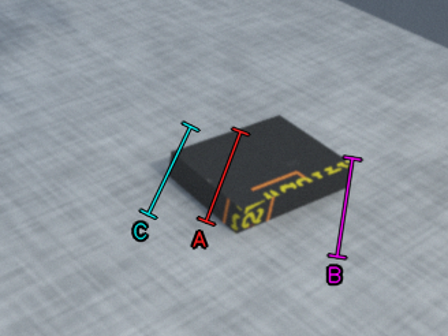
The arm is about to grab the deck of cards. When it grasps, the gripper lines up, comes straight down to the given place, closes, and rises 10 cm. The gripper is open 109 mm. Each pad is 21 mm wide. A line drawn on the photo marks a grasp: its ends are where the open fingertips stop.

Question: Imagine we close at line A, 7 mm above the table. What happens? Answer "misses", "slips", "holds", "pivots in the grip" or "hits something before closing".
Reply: slips
